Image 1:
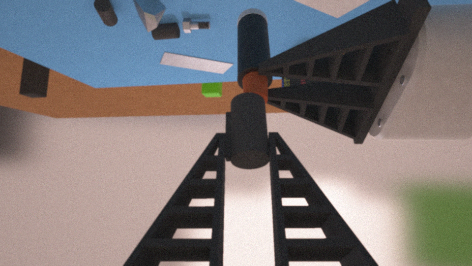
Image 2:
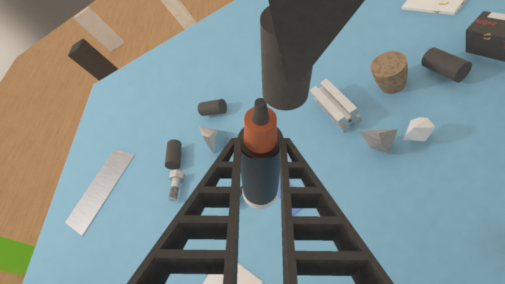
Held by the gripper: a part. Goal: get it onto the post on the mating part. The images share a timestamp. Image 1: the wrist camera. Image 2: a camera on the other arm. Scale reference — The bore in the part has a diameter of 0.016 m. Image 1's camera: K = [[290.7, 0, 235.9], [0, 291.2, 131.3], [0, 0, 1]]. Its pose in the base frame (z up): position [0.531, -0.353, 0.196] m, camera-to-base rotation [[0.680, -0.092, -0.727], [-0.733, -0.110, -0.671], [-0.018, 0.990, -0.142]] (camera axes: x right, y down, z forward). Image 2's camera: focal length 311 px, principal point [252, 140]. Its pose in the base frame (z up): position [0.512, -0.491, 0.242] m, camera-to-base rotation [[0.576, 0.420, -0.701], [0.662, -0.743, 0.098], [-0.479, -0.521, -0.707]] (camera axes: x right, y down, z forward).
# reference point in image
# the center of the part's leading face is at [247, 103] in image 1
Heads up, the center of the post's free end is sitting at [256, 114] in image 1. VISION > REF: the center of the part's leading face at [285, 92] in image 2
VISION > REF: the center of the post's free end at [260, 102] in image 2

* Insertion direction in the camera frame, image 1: [0.01, -0.81, 0.59]
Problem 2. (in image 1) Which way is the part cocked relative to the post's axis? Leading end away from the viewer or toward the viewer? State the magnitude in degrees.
2° toward
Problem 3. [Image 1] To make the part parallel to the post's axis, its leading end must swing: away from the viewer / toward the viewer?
Away
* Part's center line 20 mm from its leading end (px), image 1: [249, 135]
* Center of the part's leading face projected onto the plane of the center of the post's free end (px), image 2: [285, 93]
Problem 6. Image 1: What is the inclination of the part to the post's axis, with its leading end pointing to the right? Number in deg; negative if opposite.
-1
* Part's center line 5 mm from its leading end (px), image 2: [285, 84]
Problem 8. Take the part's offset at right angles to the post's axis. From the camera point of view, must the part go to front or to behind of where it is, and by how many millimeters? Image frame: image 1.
To behind, 10 mm
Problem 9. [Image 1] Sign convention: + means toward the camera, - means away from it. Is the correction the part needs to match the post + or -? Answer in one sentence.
The correction is -.
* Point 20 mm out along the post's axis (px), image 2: [260, 62]
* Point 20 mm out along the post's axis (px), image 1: [257, 145]
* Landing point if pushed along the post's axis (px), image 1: [247, 102]
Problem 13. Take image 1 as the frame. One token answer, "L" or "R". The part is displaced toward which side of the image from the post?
L
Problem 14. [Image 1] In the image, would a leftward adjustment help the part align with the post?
No
